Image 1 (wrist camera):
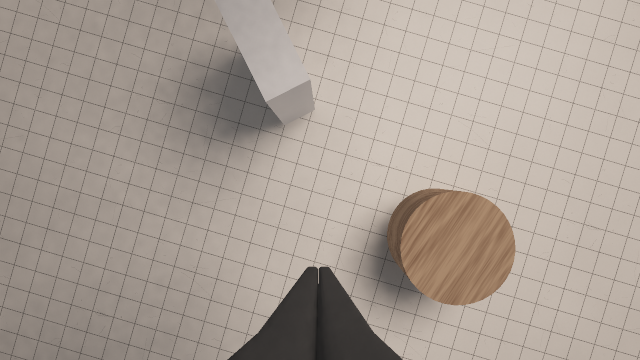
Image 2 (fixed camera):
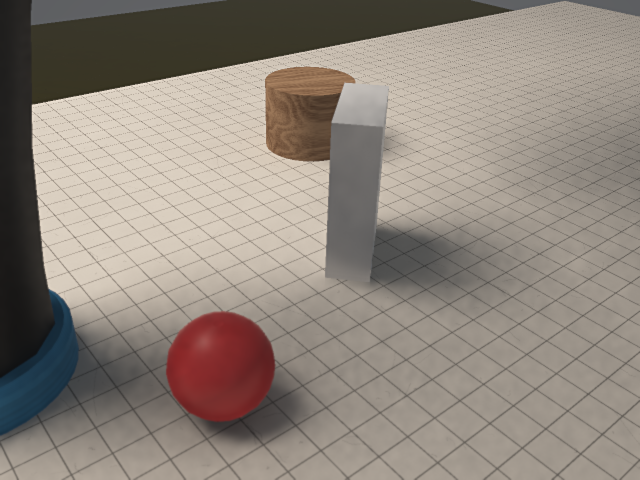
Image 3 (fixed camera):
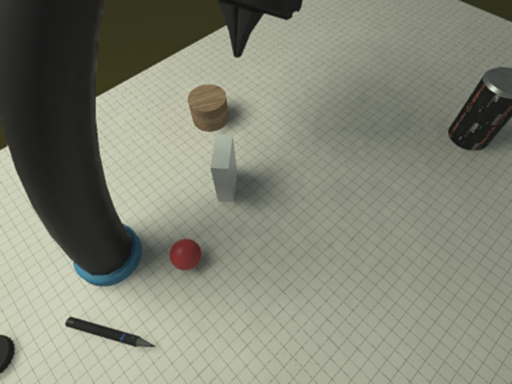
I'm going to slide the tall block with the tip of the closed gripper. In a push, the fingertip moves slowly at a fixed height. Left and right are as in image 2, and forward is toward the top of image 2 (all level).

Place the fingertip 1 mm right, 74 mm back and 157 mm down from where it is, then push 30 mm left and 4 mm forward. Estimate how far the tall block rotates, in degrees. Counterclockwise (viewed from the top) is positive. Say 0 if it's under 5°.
26
